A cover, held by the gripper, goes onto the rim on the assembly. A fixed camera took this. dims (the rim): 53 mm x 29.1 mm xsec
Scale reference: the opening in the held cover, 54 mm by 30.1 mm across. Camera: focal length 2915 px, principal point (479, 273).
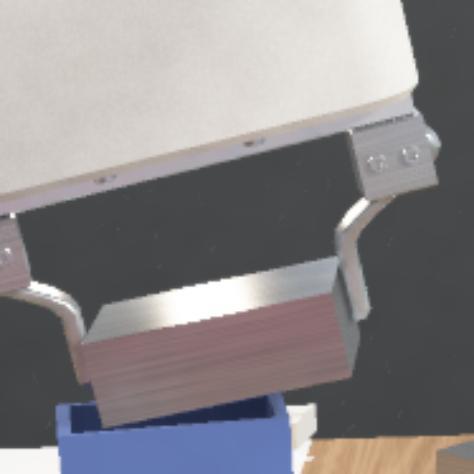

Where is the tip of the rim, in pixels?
(171, 411)
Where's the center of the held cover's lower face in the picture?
(234, 382)
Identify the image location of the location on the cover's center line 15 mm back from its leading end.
(219, 321)
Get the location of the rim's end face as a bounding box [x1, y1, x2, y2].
[55, 387, 290, 436]
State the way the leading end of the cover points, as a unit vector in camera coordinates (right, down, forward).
[0.22, 0.95, 0.24]
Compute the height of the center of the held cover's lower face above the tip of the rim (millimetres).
5.9
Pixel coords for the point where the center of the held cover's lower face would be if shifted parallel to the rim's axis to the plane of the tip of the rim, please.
(236, 406)
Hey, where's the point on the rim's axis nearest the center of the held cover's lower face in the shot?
(169, 386)
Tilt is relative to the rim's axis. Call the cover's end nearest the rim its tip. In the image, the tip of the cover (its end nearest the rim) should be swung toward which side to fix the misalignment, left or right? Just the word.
left
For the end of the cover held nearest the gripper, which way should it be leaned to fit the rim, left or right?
right
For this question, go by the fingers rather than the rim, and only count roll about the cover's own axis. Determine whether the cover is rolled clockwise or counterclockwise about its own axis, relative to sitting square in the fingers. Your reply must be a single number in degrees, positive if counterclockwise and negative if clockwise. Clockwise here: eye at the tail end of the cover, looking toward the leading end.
-10
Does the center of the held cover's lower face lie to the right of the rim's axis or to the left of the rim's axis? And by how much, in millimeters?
15.2 mm right
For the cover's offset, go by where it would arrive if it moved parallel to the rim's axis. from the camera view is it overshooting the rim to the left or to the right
to the right
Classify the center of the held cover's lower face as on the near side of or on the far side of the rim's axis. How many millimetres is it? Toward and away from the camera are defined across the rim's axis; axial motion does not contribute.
Can't tell exactly from this view: somewhere between 4.0 mm to the near side and 7.0 mm to the far side. A closer look or another angle would help.
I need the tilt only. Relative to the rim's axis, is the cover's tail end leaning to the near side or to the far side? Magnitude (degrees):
1° to the near side
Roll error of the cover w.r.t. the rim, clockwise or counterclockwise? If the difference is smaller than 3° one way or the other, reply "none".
clockwise
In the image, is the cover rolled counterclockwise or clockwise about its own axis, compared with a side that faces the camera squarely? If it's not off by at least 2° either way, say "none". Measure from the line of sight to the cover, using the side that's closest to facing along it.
clockwise
